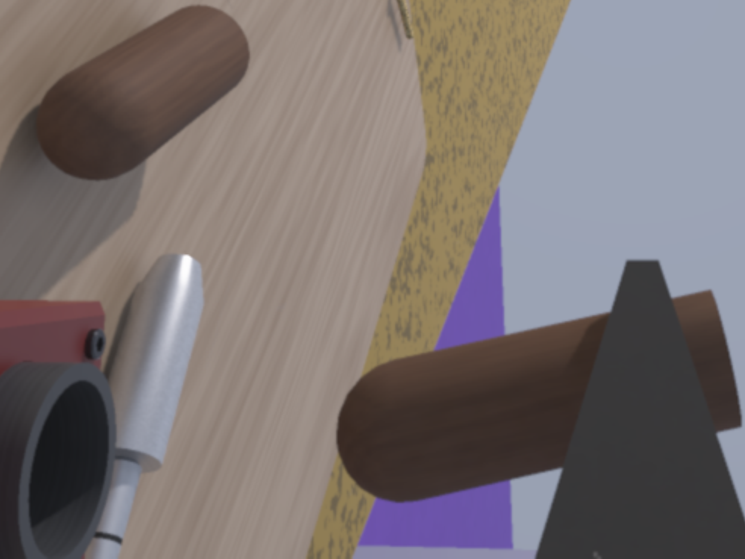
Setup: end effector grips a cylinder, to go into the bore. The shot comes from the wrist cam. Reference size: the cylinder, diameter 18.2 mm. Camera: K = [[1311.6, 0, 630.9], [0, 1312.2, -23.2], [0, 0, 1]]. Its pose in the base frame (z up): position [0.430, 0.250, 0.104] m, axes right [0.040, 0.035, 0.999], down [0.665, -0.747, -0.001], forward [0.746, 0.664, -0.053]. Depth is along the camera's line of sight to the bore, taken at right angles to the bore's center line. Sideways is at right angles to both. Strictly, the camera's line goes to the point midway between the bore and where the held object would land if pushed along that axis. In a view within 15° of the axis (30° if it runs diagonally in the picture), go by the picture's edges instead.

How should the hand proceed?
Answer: Tilt the cylinder's rear end 13 deg down in the image and 2 deg toward the camera, pivoting on its tip. Move the cylinder 0.35 cm down in the image and 1.47 cm toward the camera. Then guide it straight in.

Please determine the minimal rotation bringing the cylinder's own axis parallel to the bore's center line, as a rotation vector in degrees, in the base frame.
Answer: [13, 3, 0]

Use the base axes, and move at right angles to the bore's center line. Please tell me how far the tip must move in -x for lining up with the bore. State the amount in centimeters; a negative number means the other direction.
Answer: 1.25

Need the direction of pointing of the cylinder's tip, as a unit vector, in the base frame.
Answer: [0.05, -0.23, -0.97]

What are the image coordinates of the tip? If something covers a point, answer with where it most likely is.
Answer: (339, 444)

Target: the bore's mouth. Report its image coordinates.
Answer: (71, 468)

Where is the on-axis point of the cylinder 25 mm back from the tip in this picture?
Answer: (525, 402)

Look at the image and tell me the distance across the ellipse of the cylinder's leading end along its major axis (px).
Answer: 29

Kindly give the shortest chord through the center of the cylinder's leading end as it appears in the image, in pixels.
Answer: 6

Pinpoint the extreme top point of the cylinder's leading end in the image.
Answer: (337, 429)

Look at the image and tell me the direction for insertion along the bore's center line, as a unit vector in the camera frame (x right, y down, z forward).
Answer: [-1.00, 0.00, 0.05]

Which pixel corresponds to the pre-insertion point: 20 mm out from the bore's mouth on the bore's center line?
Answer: (232, 471)

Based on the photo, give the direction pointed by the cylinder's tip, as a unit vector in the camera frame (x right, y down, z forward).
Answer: [-0.98, 0.20, -0.06]

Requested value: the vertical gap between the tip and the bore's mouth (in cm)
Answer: 2.89

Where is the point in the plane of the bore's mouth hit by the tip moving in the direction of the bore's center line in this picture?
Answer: (125, 440)
